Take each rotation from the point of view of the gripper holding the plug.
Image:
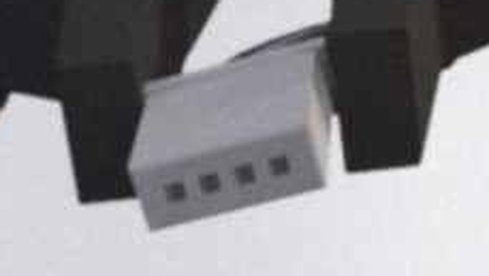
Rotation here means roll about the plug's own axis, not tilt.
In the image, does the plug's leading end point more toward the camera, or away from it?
Toward

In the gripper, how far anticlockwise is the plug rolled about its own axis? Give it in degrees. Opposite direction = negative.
-8.0
